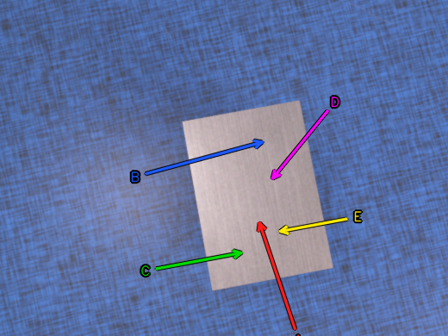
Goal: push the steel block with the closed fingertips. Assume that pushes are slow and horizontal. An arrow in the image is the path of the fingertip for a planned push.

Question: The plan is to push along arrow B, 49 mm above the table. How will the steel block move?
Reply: It slides, and turns clockwise by about 35° (seen from above).

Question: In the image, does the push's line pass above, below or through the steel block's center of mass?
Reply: Above it

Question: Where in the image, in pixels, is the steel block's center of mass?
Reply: (254, 199)
